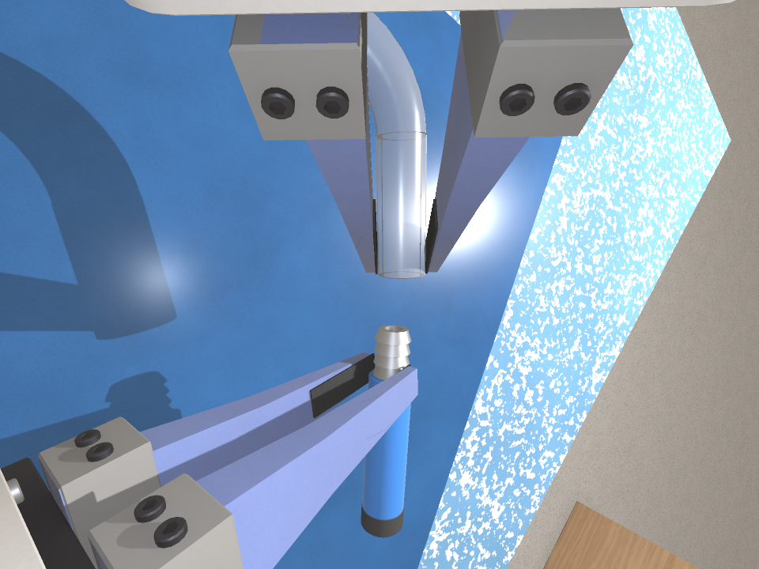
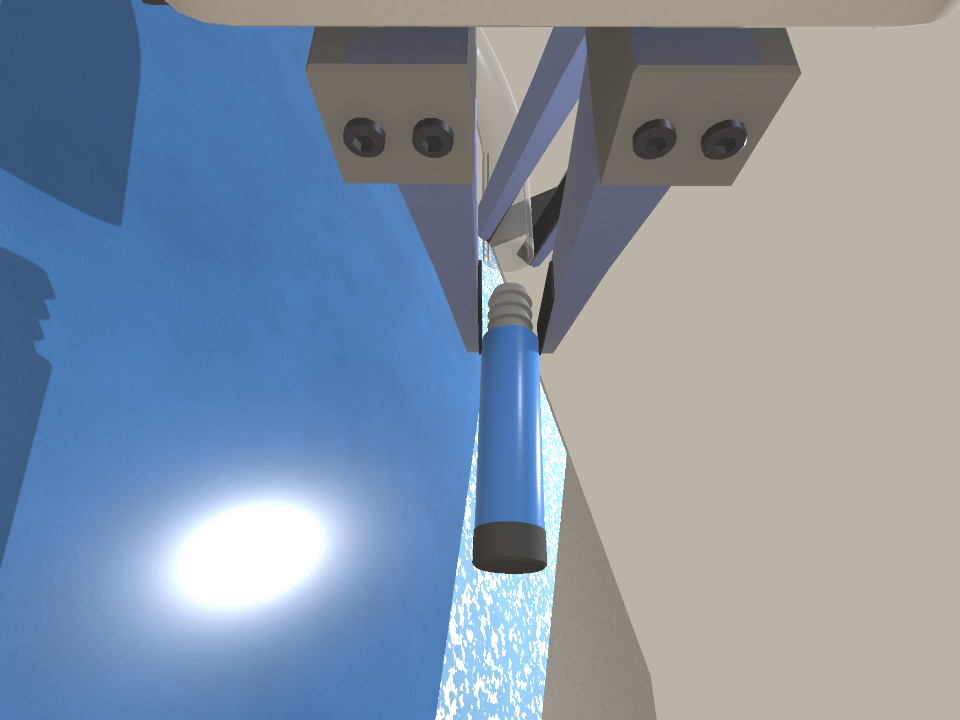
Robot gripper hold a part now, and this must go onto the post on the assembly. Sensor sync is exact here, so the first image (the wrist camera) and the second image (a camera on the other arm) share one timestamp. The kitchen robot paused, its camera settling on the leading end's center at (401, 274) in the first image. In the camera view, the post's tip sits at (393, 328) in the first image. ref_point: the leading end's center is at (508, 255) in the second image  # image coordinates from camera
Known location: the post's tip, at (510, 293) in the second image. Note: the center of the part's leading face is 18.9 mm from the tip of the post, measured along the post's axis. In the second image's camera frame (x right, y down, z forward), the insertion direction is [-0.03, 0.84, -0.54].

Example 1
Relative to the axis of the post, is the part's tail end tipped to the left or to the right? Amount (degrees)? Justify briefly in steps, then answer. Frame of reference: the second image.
Leading end at (508, 255)
10 mm back along its center line: (507, 232)
If it were straight, that would be at (508, 234)
The difference has a component of 0.9 px to the left
At about 2.98 px/mm, that's 0.9 / 2.98 = 0.3 mm
Its tail end leans asin(0.3 / 10) = 2° that way, so its leading end points to the right
So: left, 2°
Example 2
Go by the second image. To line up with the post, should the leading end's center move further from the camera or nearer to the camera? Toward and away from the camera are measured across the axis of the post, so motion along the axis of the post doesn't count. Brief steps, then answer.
The second image: leading end at (508, 255), post at (510, 293)
The first image: leading end at (401, 274), post at (393, 328)
Let g be the gap along the axis, d the offset away from the second image's camera, and s the offset to the right in the second image
s ≈ -0.6 mm
In the second image it looks 12.2 mm out along the axis: 0.76 g - 0.65 d = 12.2
In the first image it looks 19.1 mm out along the axis: 0.96 g + 0.21 d - 0.16 s = 19.1
Solving: g = 19.0 mm, d = 3.5 mm
So: nearer
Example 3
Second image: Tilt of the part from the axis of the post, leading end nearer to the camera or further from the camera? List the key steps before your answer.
Leading end at (508, 255)
10 mm back along its center line: (507, 232)
If it were straight, that would be at (508, 234)
The difference has a component of 1.4 px nearer to the camera
At about 2.24 px/mm, that's 1.4 / 2.24 = 0.6 mm
Its tail end leans asin(0.6 / 10) = 3° that way, so its leading end points further from the camera
So: further
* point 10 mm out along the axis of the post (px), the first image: (395, 300)
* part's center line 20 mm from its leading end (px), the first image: (401, 217)
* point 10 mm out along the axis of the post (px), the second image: (510, 269)
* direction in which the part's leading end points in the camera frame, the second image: [0.00, 0.87, -0.49]
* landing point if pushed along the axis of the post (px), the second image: (508, 300)
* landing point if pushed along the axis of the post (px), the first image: (398, 326)
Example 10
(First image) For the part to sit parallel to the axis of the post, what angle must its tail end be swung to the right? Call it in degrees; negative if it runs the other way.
4
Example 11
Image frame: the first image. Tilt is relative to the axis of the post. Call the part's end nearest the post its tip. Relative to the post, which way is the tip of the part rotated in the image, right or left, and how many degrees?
Right, 4 degrees
